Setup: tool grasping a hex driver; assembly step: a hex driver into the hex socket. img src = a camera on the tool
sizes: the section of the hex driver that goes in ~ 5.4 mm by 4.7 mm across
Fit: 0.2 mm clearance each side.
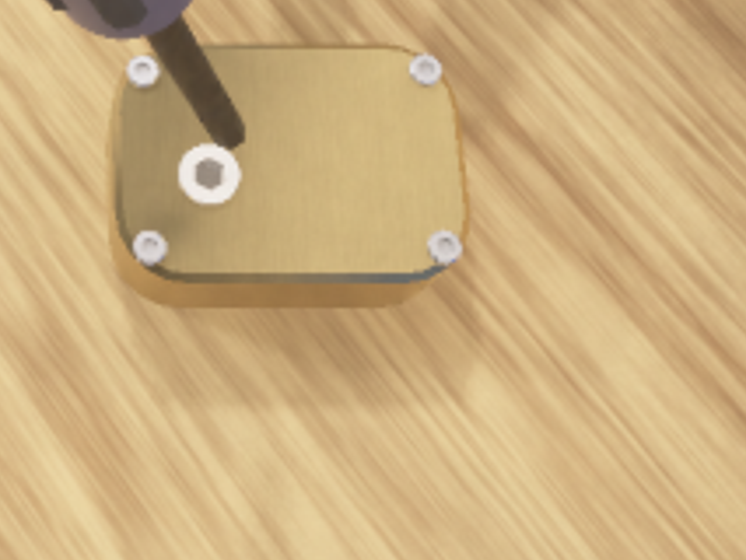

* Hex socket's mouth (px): (209, 173)
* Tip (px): (229, 133)
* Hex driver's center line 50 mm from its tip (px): (173, 42)
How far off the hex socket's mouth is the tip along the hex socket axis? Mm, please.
Unclear when looking along the axis: about 17 to 49 mm. A side view would help.
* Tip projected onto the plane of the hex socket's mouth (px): (210, 182)
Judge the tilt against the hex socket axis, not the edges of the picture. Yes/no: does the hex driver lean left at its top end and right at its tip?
yes
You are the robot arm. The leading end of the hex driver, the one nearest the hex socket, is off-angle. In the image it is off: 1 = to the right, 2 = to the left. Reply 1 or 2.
1
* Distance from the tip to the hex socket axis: 1.4 mm
